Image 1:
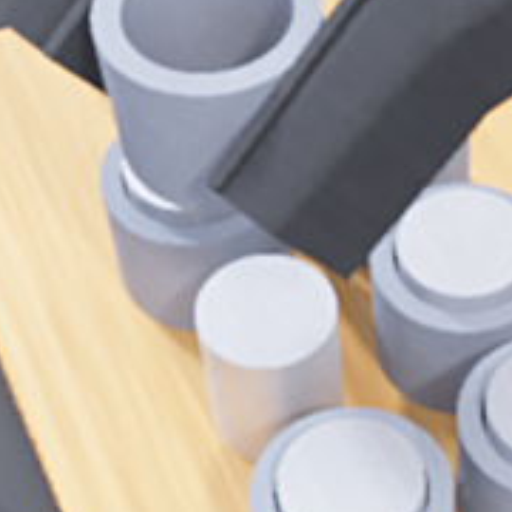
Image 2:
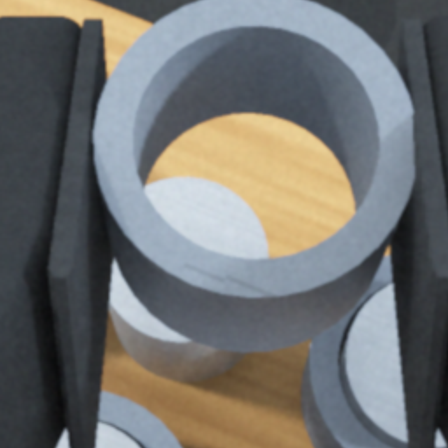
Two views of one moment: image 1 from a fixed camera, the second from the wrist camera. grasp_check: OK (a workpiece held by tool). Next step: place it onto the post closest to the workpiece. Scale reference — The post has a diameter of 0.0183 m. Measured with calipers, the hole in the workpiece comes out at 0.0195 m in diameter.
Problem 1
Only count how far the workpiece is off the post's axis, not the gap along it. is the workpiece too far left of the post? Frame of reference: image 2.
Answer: no
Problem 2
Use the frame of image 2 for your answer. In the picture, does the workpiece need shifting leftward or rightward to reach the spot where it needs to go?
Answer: It needs shifting leftward.
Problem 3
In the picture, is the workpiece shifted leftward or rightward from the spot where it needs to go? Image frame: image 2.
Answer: It's shifted rightward.
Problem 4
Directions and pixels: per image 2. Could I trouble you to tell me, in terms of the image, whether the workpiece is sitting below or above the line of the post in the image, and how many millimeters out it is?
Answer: Below, 2.9 mm
